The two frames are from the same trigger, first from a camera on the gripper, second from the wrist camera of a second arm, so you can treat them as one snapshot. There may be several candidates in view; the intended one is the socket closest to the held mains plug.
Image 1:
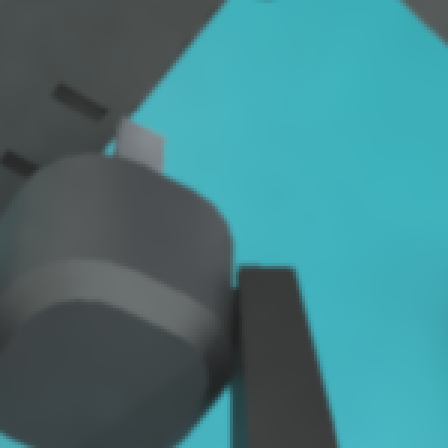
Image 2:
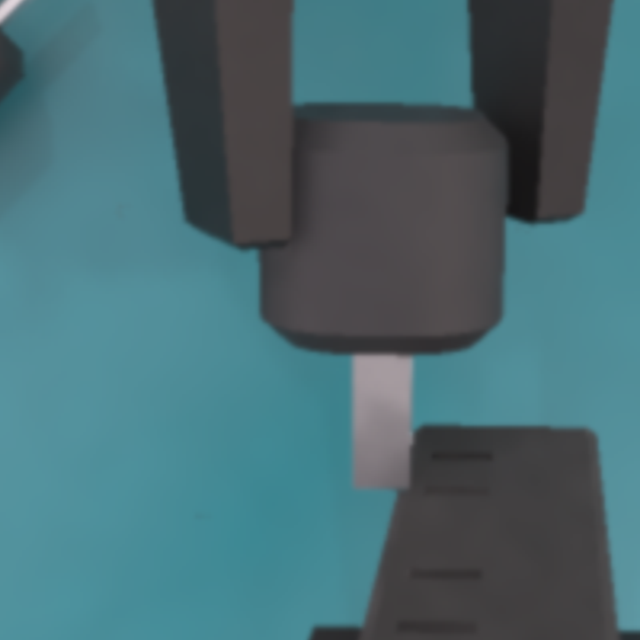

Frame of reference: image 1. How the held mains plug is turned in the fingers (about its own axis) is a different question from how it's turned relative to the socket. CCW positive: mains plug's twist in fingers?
-28°
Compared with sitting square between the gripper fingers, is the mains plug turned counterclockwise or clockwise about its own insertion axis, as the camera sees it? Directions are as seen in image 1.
Clockwise
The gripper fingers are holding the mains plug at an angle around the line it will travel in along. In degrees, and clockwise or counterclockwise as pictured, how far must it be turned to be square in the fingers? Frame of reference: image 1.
28 degrees, counterclockwise
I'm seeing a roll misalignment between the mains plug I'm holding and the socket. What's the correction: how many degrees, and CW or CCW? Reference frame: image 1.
4° CW
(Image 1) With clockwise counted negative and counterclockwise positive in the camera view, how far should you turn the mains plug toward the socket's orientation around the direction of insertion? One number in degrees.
-4°
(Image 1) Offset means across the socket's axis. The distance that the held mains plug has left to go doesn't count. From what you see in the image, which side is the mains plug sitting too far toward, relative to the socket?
The right
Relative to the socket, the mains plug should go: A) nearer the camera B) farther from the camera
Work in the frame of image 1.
A
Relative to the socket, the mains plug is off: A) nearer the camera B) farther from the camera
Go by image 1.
B
